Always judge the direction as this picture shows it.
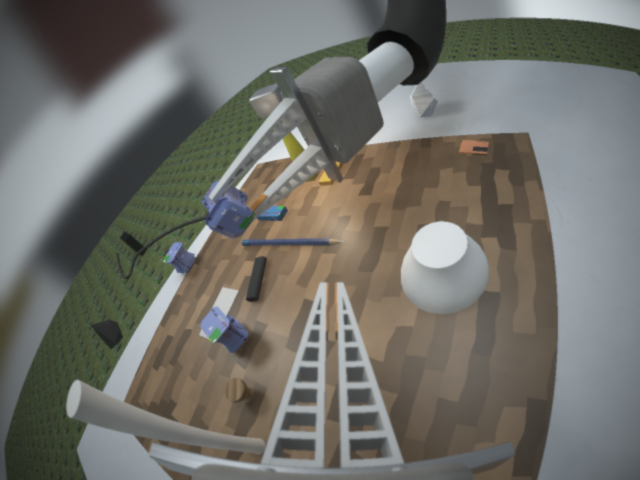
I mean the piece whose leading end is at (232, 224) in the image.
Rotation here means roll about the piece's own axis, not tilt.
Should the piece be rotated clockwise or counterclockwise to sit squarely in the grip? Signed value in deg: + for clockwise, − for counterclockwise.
19
